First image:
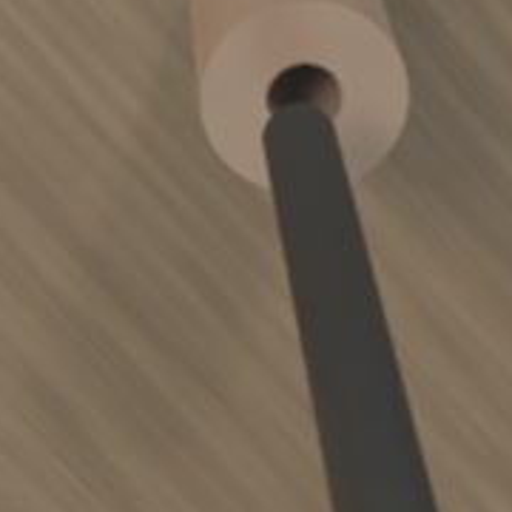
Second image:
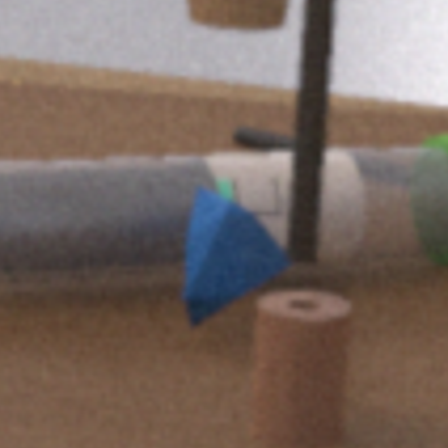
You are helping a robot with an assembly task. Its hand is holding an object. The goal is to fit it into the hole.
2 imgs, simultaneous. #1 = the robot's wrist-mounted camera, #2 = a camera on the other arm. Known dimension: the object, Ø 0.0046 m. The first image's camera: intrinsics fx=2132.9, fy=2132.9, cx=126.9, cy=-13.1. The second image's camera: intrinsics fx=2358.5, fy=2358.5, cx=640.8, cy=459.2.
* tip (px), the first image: (299, 137)
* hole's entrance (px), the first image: (304, 98)
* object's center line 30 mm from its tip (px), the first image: (359, 402)
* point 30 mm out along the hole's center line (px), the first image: (354, 327)
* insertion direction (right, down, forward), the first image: [-0.01, -0.34, 0.94]
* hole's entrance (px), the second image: (304, 305)
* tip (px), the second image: (301, 259)
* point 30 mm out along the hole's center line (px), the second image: (314, 97)
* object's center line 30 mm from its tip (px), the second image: (316, 49)
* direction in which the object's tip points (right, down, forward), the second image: [-0.12, 0.94, 0.33]
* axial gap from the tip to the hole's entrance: 7 mm
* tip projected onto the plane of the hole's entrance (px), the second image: (298, 305)
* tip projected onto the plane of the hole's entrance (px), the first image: (290, 94)

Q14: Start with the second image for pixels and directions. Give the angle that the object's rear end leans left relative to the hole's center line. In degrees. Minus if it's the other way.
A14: -1

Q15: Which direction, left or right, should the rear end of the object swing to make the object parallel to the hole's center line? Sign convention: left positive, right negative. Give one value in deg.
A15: +1

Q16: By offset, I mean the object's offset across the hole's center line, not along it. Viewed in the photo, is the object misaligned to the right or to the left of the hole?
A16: Left

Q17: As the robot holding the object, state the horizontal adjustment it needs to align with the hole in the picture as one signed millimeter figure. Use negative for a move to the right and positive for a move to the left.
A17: -1 mm

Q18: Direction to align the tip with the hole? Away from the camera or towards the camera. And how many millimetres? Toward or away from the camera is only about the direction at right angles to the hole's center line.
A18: 0 mm

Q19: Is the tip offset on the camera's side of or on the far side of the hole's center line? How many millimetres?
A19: 0 mm
